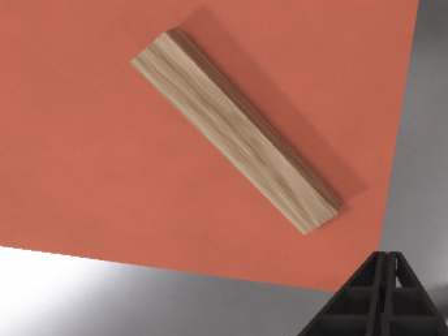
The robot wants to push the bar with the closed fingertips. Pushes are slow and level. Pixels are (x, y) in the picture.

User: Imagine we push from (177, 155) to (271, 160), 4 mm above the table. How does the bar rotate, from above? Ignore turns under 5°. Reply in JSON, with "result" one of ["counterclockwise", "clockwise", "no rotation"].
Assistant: {"result": "counterclockwise"}
